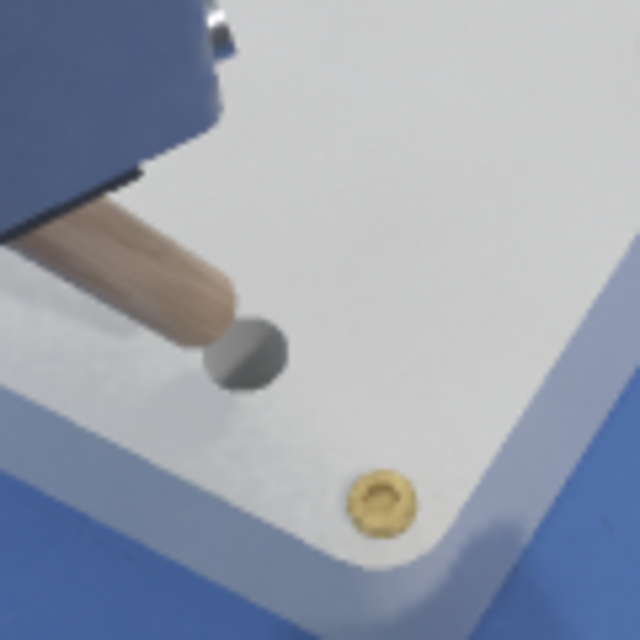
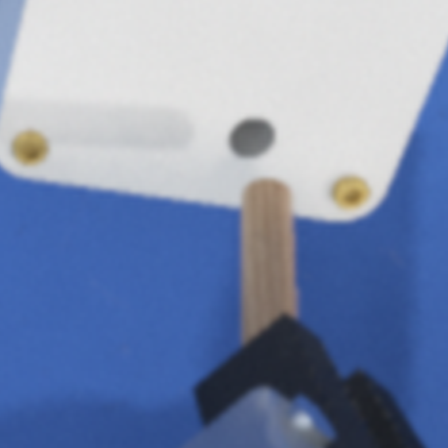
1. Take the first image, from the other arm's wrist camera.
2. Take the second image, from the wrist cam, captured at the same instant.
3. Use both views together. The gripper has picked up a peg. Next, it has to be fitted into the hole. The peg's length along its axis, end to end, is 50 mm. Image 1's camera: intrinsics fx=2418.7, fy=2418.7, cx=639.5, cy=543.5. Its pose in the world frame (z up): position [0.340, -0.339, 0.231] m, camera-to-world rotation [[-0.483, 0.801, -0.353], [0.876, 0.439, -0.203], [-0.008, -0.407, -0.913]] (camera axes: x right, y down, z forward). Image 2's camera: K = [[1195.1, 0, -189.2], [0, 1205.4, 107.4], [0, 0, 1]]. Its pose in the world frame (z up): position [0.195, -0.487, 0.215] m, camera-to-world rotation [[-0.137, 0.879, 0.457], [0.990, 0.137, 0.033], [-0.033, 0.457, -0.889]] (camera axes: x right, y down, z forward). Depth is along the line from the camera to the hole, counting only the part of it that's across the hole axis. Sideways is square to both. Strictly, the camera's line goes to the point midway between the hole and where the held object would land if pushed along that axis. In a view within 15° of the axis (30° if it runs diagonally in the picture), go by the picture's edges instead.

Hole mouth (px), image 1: (245, 354)
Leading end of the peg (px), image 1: (199, 309)
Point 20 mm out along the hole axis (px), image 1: (204, 226)
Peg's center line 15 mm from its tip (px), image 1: (99, 247)
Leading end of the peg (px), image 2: (266, 192)
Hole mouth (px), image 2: (251, 138)
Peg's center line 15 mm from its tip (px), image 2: (268, 274)
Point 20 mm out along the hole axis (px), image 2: (295, 209)
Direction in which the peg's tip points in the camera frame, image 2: [0.25, -0.68, 0.69]
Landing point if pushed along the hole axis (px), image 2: (243, 153)
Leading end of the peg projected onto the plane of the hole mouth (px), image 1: (223, 377)
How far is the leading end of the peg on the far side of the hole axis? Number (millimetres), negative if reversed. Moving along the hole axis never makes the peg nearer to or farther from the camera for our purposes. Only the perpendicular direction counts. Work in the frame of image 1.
-1
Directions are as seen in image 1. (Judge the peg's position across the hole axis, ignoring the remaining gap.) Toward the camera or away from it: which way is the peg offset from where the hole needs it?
Toward
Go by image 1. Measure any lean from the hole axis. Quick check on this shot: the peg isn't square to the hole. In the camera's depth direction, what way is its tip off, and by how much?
Away from the camera, 4°
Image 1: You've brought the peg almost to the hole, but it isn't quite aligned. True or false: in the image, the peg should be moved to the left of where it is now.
False
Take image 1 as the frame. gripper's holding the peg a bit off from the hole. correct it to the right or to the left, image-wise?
to the right
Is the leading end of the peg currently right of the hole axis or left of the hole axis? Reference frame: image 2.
Left
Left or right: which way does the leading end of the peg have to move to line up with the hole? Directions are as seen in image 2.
Right
